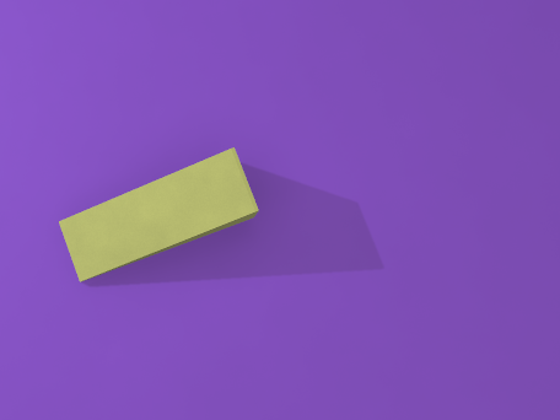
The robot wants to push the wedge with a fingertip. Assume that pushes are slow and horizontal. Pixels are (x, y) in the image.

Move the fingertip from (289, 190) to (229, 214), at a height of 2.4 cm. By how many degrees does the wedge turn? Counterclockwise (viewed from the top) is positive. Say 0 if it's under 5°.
-9
